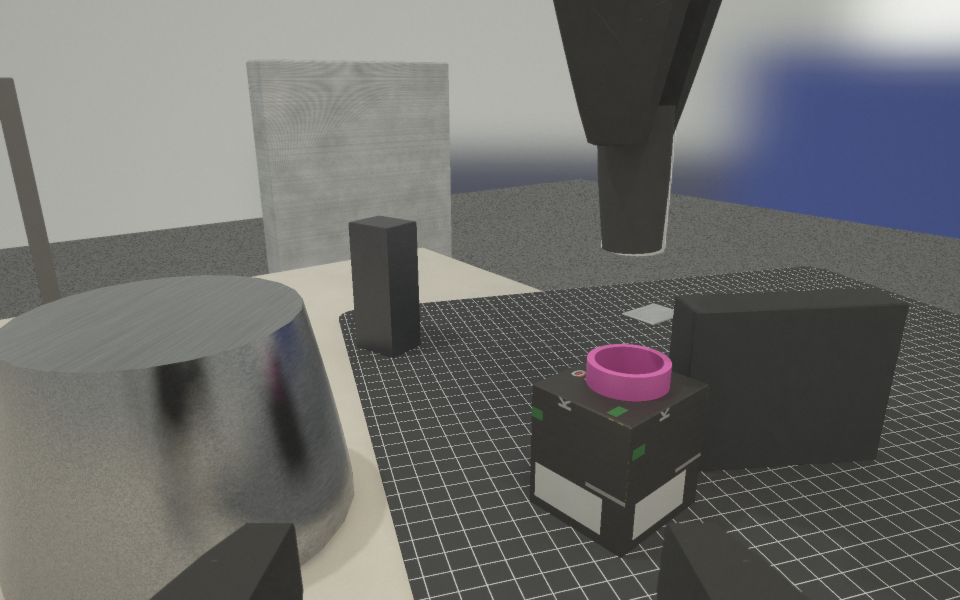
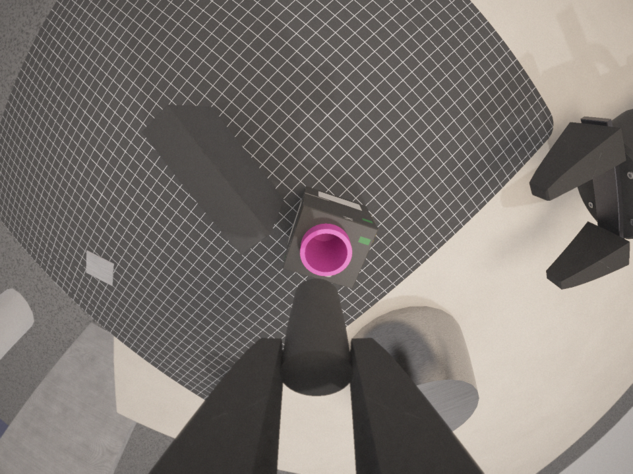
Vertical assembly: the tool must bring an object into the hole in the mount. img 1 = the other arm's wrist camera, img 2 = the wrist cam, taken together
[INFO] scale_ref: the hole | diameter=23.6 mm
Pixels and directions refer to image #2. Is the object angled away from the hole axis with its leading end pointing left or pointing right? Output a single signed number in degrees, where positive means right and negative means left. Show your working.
Leading end at (316, 296)
30 mm back along its center line: (316, 344)
If it were straight, that would be at (316, 341)
The difference has a component of 0.3 px left
At about 2.75 px/mm, that's 0.3 / 2.75 = 0.1 mm
Its tail end leans asin(0.1 / 30) = 0° that way
So: 0

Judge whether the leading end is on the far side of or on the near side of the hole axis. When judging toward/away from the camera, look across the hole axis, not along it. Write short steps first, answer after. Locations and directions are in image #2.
Image #2: leading end at (316, 296), hole at (326, 253)
Image #1: leading end at (631, 247), hole at (629, 359)
Let g be the gap along the axis, d the offset away from image #2's camera, and s the offset to the right in image #2
s ≈ -5.4 mm
In image #2 it looks 19.1 mm out along the axis: 0.43 g + 0.9 d + 0.03 s = 19.1
In image #1 it looks 37.5 mm out along the axis: 0.92 g + 0.09 d - 0.38 s = 37.5
Solving: g = 38.2 mm, d = 3.1 mm
So: far side

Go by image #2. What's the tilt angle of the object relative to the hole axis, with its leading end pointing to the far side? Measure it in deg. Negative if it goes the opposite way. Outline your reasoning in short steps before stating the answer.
Leading end at (316, 296)
30 mm back along its center line: (316, 344)
If it were straight, that would be at (316, 341)
The difference has a component of 2.7 px to the far side
At about 2.01 px/mm, that's 2.7 / 2.01 = 1.3 mm
Its tail end leans asin(1.3 / 30) = 2° that way, so its leading end points to the near side
So: -2

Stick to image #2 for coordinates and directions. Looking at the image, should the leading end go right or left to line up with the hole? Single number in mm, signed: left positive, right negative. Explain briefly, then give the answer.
Leading end at (316, 296), hole at (326, 253)
Gap along the axis ≈ 38.2 mm
Pushed straight in, it lands at (316, 259)
Its miss has a component of 9.8 px left
Scale that way ≈ 1.81 px/mm
Offset = 9.8 / 1.81 = 5.4 mm
So: -5.4
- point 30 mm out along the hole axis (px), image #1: (635, 276)
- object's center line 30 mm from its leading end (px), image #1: (634, 156)
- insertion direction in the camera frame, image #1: [0.00, 0.95, 0.32]
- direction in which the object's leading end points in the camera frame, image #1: [0.04, 0.95, 0.29]
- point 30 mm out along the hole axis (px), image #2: (328, 280)
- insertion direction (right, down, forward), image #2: [0.00, -0.38, 0.93]
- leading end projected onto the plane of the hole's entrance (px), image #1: (623, 352)

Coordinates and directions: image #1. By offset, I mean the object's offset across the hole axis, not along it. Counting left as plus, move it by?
-1.9 mm
